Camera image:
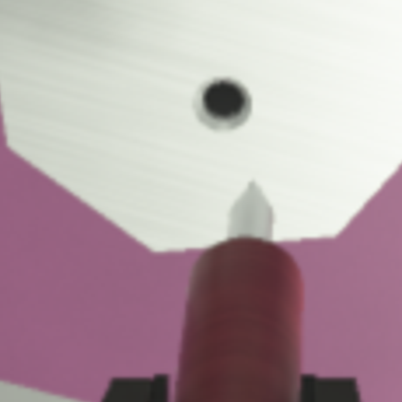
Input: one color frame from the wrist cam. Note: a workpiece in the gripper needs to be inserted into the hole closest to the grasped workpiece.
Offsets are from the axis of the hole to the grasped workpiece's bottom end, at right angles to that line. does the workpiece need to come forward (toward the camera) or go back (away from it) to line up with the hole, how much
back, 2.3 mm
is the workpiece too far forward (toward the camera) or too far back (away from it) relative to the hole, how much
too far forward, 2.3 mm
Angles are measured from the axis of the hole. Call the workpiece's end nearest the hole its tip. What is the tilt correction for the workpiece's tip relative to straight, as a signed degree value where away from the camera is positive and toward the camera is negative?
+2.9°
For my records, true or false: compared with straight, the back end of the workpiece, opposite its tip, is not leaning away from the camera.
False
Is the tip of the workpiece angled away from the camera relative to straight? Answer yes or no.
no
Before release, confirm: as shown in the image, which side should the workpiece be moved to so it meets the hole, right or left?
Left
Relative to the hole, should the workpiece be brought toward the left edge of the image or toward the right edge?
It should be brought toward the left edge.
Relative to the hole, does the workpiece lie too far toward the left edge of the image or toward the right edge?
It lies too far toward the right edge.
